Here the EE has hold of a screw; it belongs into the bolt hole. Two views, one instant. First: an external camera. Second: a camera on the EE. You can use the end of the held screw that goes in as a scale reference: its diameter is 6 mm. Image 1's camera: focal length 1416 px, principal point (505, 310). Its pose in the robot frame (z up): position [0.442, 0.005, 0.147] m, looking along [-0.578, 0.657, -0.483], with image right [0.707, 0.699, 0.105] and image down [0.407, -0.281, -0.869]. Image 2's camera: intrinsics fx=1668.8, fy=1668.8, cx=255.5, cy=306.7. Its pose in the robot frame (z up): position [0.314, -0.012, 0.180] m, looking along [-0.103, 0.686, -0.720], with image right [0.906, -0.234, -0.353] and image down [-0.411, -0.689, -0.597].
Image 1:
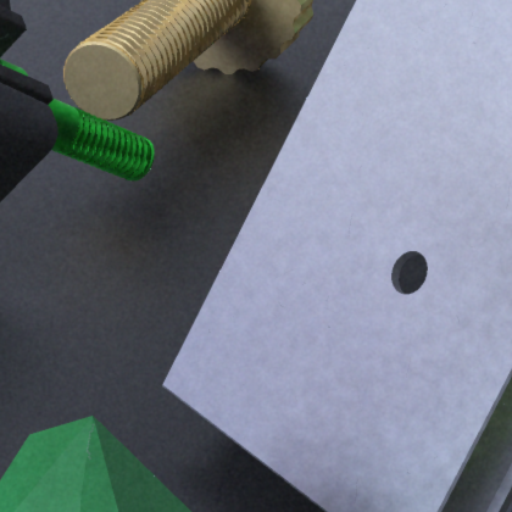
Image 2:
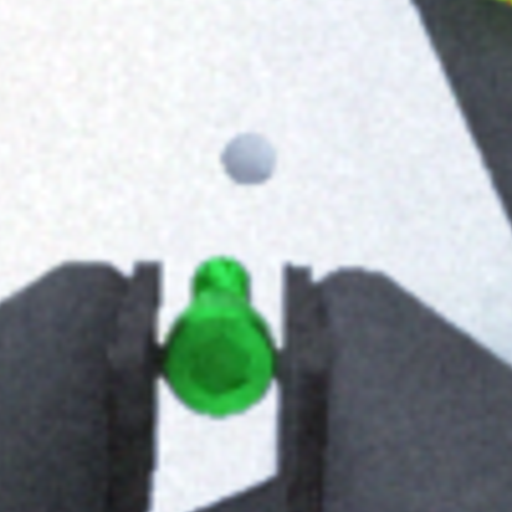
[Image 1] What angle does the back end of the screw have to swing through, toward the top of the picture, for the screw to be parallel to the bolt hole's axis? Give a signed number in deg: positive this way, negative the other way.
0
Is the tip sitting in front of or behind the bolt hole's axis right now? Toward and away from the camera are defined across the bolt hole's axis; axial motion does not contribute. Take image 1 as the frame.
Behind
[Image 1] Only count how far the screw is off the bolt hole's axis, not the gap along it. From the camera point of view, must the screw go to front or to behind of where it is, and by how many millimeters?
To front, 3 mm
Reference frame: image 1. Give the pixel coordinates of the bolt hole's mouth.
(409, 272)
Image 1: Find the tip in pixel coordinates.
(139, 160)
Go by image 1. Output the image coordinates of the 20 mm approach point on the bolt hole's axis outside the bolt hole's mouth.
(328, 239)
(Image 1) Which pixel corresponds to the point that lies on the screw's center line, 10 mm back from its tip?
(77, 134)
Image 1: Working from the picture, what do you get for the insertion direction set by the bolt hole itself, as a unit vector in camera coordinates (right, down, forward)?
[0.54, 0.22, 0.81]
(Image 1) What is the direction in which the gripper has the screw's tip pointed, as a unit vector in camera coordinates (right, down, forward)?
[0.54, 0.22, 0.81]
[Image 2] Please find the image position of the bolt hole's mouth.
(249, 159)
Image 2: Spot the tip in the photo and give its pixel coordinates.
(221, 284)
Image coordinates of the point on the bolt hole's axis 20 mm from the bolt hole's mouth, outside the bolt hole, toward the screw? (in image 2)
(250, 192)
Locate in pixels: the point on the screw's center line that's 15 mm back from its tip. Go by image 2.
(220, 329)
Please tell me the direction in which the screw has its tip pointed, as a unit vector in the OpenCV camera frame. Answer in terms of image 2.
[-0.01, -0.27, 0.96]
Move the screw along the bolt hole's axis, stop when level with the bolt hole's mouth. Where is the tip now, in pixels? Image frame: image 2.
(225, 172)
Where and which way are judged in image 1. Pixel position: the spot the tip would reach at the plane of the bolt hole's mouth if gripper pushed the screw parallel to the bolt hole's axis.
(394, 265)
